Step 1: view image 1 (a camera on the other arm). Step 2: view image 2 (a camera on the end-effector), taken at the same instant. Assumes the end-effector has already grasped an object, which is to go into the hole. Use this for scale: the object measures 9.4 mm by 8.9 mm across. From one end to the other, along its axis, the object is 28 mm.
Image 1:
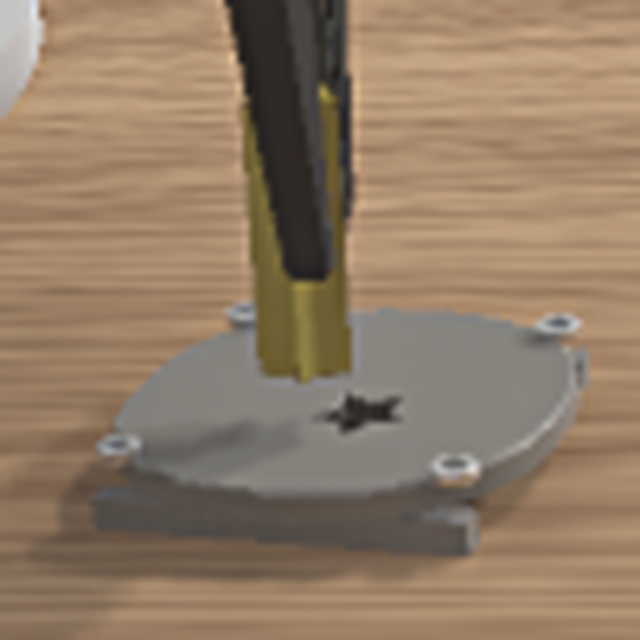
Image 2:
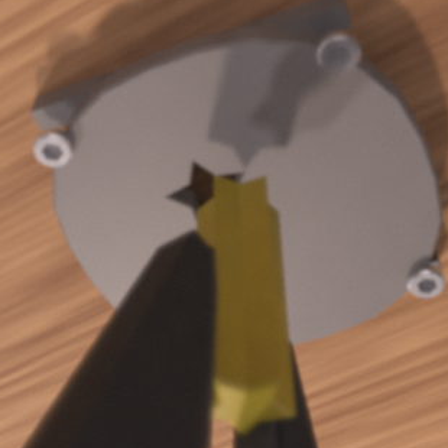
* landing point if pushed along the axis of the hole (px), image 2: [239, 174]
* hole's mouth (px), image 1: [359, 412]
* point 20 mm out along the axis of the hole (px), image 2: [202, 312]
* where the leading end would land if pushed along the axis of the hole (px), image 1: [313, 417]
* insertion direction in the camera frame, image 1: [0.11, 0.92, 0.37]
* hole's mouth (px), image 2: [210, 195]

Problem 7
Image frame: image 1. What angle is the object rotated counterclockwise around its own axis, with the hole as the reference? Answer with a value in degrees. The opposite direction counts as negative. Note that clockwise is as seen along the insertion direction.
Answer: 12

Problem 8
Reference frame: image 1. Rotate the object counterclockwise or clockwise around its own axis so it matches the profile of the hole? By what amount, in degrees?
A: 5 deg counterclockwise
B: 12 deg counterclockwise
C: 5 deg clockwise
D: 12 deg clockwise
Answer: D

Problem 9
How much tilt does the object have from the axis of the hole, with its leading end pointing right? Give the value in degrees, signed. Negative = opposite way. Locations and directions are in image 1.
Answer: -2
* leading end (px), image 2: [238, 199]
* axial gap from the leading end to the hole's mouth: 5 mm
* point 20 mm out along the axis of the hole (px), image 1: [339, 223]

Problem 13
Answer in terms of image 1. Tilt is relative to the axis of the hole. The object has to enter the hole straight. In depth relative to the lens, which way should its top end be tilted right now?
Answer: Toward the lens

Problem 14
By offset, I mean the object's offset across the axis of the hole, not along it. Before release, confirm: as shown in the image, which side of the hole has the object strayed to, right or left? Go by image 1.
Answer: Left

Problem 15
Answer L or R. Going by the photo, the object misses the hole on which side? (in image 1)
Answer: L
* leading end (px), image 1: [308, 371]
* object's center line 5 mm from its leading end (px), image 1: [305, 323]
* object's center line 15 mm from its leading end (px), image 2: [241, 299]

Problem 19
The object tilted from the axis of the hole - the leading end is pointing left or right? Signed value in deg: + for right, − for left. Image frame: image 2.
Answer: -2

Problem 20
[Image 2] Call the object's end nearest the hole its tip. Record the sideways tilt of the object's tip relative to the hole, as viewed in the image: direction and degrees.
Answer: Left, 2°

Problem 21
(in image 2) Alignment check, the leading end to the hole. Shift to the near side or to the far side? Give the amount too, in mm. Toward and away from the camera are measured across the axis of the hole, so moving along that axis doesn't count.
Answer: far side, 3 mm

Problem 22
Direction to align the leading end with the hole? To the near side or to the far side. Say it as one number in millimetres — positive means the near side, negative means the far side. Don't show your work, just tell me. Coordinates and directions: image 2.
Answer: -3
